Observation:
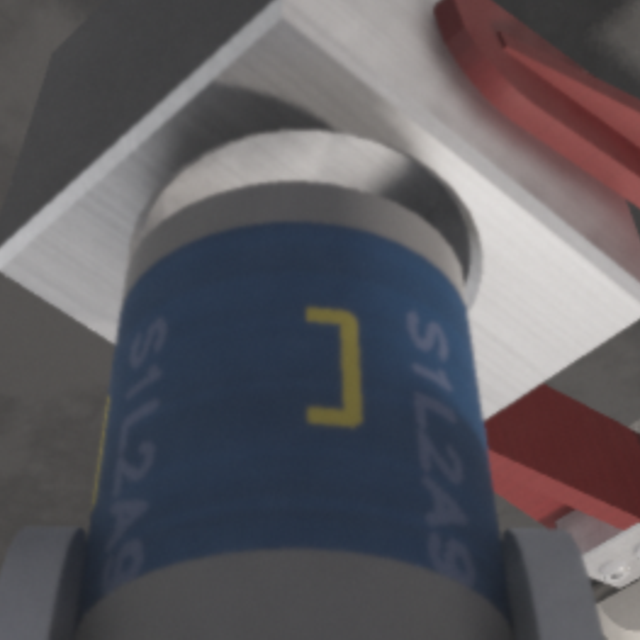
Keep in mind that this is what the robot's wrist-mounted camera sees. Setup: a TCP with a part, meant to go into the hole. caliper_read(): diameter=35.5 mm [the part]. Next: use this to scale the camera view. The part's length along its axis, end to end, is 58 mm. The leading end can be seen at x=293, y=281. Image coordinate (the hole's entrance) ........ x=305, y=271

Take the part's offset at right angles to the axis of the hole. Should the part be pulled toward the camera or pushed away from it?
pushed
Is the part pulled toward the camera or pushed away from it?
pulled
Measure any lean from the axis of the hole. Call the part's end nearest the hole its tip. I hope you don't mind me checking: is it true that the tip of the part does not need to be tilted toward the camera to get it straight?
Yes
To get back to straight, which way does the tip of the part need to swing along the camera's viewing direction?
Away from the camera
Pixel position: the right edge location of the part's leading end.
x=441, y=281
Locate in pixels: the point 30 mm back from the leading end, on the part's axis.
x=293, y=572
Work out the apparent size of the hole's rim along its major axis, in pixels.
333 px
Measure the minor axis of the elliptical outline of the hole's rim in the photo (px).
246 px
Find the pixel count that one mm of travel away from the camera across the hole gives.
6.6
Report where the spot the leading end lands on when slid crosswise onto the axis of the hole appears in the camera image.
x=305, y=315
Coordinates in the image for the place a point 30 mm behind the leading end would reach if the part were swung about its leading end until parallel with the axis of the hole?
x=293, y=547
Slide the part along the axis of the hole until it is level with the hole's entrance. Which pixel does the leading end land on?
x=293, y=237
